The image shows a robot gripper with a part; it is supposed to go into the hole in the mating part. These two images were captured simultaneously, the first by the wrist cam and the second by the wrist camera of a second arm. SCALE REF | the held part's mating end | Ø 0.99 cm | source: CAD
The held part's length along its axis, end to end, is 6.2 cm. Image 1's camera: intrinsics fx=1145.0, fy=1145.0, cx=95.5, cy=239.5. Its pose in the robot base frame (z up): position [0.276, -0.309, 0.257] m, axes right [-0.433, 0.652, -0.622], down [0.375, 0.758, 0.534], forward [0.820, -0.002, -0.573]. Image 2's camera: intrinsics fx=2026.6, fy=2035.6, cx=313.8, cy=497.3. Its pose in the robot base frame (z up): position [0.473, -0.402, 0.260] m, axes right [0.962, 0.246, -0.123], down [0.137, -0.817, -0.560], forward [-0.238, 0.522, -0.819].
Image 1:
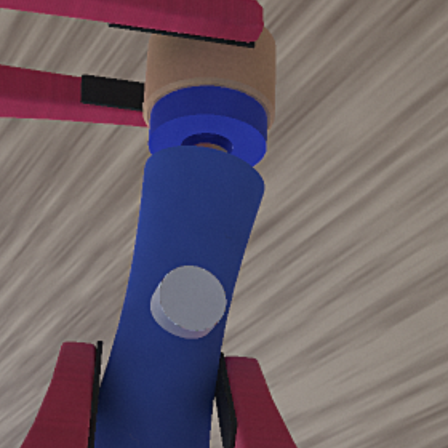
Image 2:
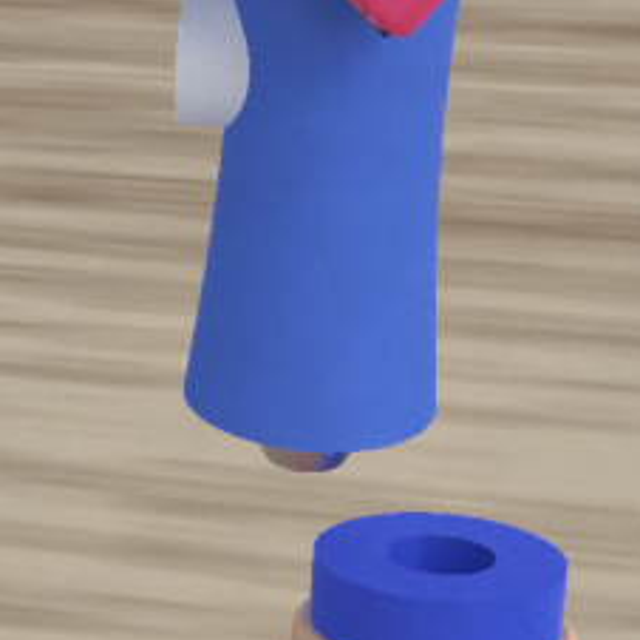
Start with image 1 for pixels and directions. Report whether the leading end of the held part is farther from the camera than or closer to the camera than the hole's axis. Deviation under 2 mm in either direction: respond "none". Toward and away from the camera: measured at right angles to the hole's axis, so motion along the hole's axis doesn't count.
Closer
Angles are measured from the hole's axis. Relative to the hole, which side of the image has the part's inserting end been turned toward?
Right
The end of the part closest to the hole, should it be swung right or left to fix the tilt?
It should be swung left.
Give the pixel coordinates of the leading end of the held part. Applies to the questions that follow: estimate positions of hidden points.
(209, 154)
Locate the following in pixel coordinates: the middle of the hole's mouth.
(207, 147)
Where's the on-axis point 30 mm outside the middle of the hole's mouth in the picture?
(200, 287)
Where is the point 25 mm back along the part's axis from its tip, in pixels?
(182, 276)
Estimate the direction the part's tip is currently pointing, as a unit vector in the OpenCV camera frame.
[0.23, -0.87, 0.44]
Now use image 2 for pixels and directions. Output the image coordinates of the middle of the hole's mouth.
(440, 554)
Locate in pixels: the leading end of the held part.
(304, 454)
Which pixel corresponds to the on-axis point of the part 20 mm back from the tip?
(324, 234)
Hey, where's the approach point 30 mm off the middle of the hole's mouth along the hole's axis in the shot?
(467, 221)
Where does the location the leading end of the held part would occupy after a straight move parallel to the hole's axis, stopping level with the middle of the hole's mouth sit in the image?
(299, 557)
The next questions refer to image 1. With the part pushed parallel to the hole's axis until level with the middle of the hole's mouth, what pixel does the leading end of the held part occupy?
(211, 110)
